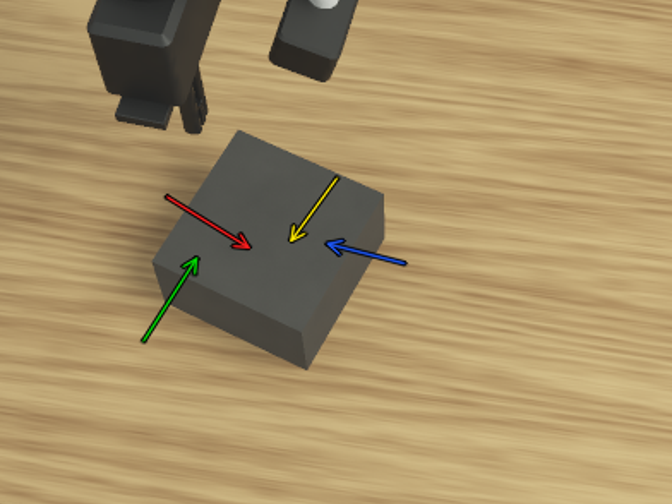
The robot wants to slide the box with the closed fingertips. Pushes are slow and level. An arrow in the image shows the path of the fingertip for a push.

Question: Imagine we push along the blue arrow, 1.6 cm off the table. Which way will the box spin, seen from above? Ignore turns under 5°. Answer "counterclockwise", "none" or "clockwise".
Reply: counterclockwise
